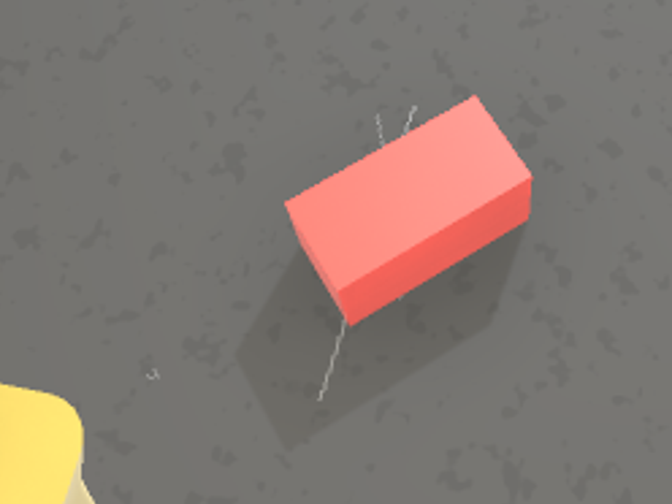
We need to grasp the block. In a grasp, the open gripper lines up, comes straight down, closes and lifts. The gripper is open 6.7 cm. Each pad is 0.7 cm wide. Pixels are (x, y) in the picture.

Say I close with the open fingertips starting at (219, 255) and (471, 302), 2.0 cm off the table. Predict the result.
It slips out as the fingers close.
